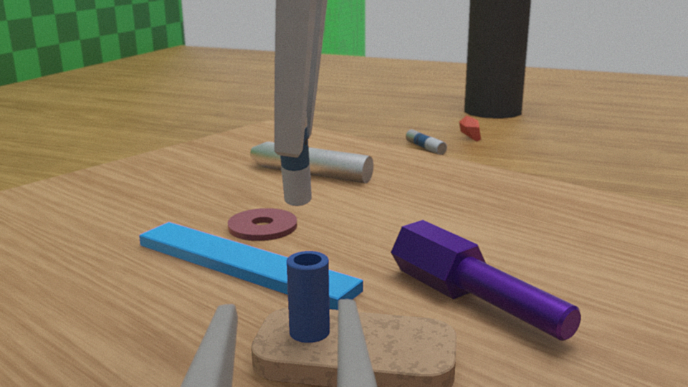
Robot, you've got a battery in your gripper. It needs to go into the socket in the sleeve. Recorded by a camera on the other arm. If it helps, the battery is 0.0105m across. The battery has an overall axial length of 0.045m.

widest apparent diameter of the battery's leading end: 27 px
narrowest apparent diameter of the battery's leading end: 16 px
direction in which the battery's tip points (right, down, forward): [0.02, 0.81, 0.59]
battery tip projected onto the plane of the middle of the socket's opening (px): (300, 259)
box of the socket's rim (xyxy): [293, 253, 321, 265]

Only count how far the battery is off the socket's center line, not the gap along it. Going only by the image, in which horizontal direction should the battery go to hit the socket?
Rightward
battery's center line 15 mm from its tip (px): (295, 165)
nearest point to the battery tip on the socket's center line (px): (305, 198)
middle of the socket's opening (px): (307, 259)
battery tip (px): (298, 198)
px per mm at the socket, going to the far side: 1.1

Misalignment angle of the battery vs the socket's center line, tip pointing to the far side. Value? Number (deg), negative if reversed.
15.4

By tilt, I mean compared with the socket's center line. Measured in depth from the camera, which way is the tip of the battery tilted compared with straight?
Away from the camera
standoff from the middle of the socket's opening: 25 mm
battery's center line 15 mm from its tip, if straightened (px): (296, 160)

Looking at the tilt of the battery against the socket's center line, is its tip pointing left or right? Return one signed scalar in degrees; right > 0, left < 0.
1.9
